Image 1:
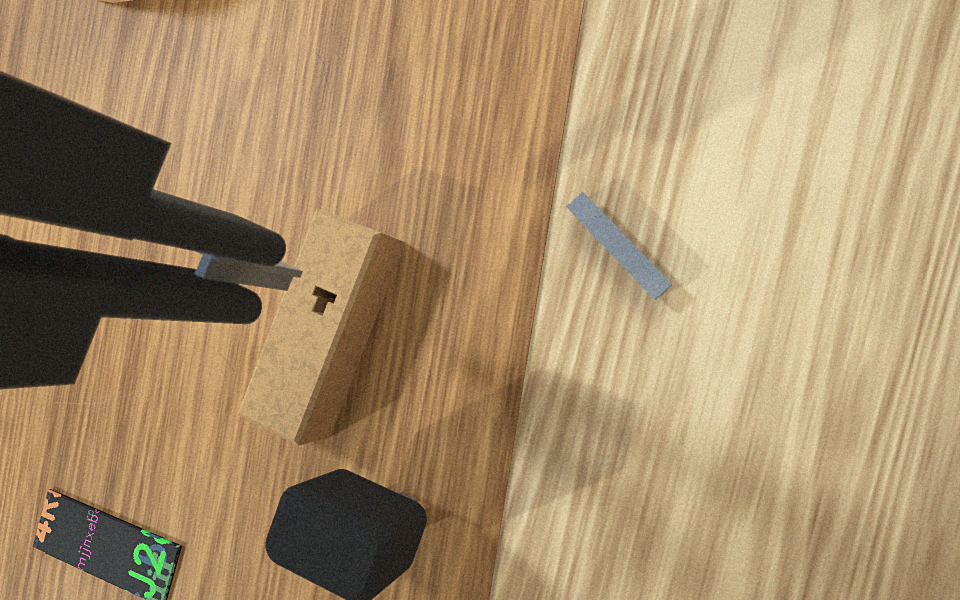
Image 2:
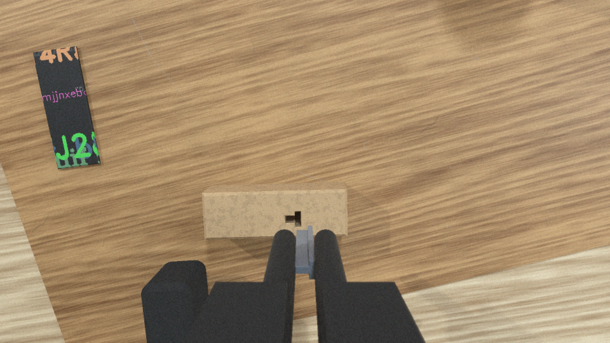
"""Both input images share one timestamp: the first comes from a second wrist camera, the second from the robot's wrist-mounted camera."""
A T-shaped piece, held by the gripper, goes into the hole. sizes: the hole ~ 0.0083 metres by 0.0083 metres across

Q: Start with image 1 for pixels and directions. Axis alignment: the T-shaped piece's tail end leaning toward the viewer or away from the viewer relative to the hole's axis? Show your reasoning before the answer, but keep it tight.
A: Tip at x=288, y=277
30 mm back along its center line: x=232, y=267
If it were straight, that would be at x=228, y=266
The difference has a component of 4.4 px toward the viewer
At about 3.39 px/mm, that's 4.4 / 3.39 = 1.3 mm
Its tail end leans asin(1.3 / 30) = 2° that way, so its tip points away from the viewer
=> Toward
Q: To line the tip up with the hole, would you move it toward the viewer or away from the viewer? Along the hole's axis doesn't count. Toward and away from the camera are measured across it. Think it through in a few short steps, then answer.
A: Image 1: tip at x=288, y=277, hole at x=321, y=302
Image 2: tip at x=304, y=232, hole at x=293, y=219
Let g be the gap along the axis, d the offset away from image 1's camera, and s the offset downward in image 1
s ≈ -5.9 mm
In image 1 it looks 10.6 mm out along the axis: 0.46 g + 0.89 d + 0.02 s = 10.6
In image 2 it looks 5.6 mm out along the axis: 0.25 g - 0.9 d + 0.35 s = 5.6
Solving: g = 25.9 mm, d = -1.3 mm
=> Away
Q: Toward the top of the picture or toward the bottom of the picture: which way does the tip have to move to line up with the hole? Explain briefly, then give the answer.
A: Tip at x=288, y=277, hole at x=321, y=302
Gap along the axis ≈ 25.6 mm
Pushed straight in, it lands at x=328, y=285
Its miss has a component of 17.7 px toward the top of the picture
Scale that way ≈ 3.01 px/mm
Offset = 17.7 / 3.01 = 5.9 mm
=> Down
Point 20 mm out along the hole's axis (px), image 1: x=290, y=298
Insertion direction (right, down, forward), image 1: [0.26, 0.07, 0.96]
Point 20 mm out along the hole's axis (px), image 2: x=291, y=229
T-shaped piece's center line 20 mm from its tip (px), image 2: x=304, y=248
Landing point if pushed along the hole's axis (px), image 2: x=304, y=219
